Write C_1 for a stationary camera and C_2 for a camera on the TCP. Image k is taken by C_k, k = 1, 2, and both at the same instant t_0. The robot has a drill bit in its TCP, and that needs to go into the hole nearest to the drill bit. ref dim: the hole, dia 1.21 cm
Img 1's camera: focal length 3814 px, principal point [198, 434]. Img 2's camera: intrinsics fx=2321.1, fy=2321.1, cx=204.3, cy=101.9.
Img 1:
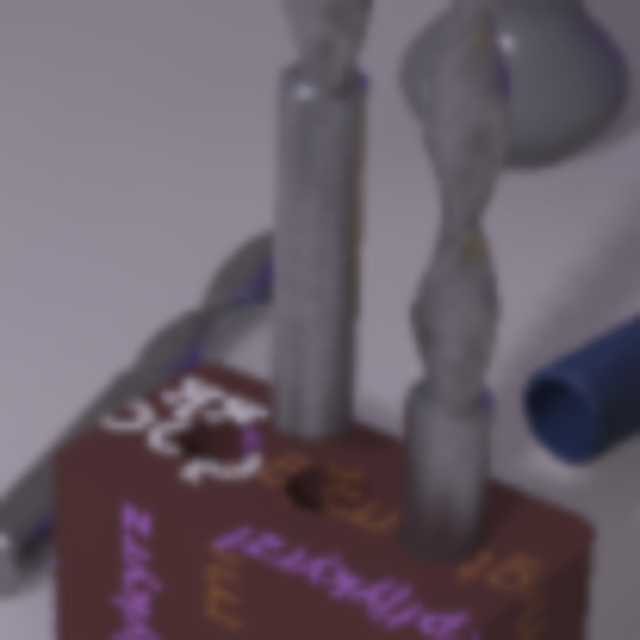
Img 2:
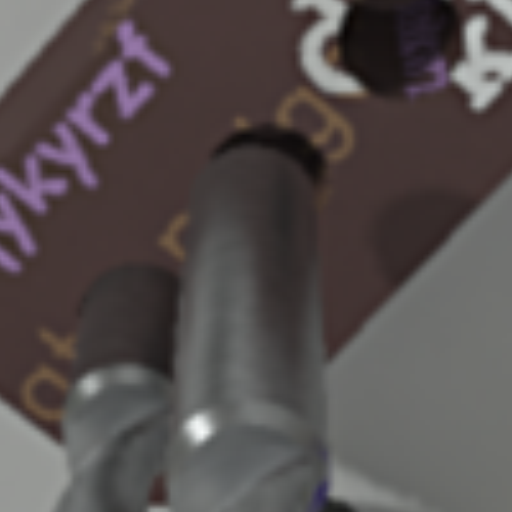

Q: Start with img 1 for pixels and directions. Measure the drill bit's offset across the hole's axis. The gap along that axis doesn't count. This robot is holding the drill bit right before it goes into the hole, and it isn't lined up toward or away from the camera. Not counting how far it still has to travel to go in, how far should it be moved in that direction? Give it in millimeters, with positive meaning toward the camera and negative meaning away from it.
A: -1.6 mm

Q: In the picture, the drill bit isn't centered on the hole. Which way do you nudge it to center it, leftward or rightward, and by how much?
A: Rightward, 2.6 mm

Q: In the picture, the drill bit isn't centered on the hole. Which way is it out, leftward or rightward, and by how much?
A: Leftward, 2.6 mm
